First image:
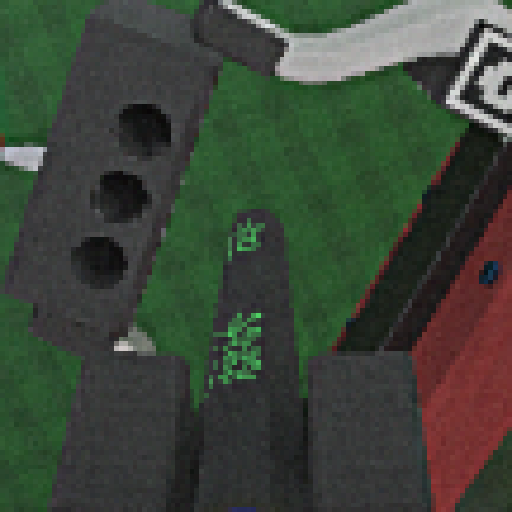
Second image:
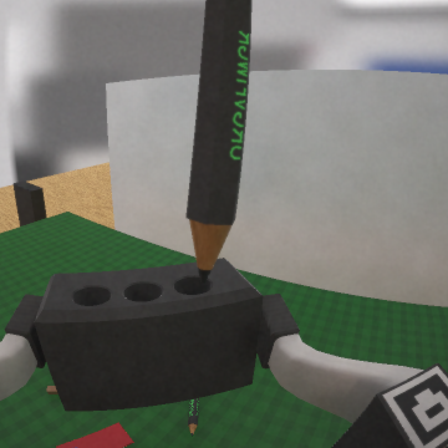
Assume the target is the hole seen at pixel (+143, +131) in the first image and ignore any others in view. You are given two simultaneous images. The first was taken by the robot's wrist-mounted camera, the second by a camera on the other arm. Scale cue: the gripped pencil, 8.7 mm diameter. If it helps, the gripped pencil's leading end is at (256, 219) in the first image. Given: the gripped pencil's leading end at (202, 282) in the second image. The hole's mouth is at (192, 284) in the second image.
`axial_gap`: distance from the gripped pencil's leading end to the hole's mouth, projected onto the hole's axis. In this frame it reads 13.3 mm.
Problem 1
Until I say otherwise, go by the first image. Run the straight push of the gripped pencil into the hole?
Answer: Not yet. Tilt the gripped pencil's rear end 8.0° farther from the camera, pivoting on its leading end. Shift the gripped pencil 22.4 mm left and 4.3 mm closer to the camera. Then guide it straight in.
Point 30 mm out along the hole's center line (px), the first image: (114, 178)
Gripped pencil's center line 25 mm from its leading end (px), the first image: (255, 250)
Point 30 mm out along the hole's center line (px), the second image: (189, 170)
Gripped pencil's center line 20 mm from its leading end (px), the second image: (217, 167)
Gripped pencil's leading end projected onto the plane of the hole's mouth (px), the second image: (202, 339)
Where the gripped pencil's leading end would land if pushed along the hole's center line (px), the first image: (259, 196)
